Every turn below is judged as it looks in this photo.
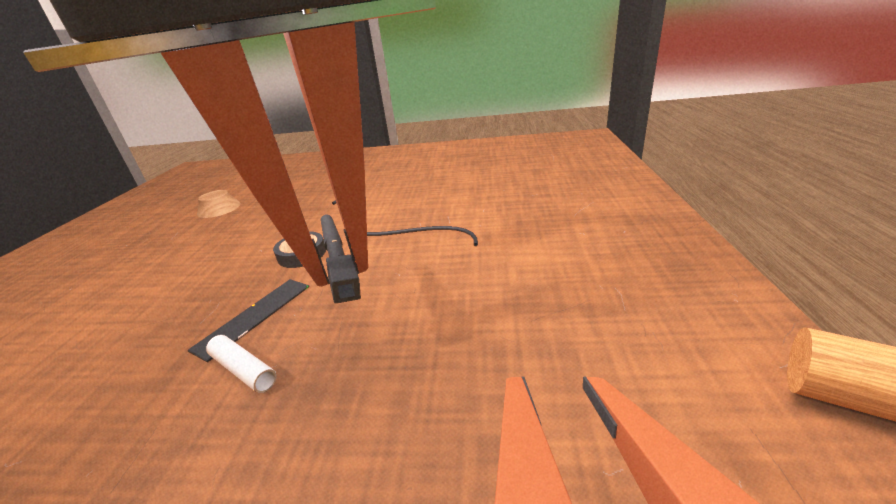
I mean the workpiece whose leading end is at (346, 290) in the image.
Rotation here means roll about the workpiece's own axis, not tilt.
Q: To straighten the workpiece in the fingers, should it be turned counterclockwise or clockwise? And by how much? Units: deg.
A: 10 degrees counterclockwise

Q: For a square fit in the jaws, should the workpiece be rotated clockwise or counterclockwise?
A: Counterclockwise

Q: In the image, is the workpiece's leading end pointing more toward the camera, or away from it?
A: Toward
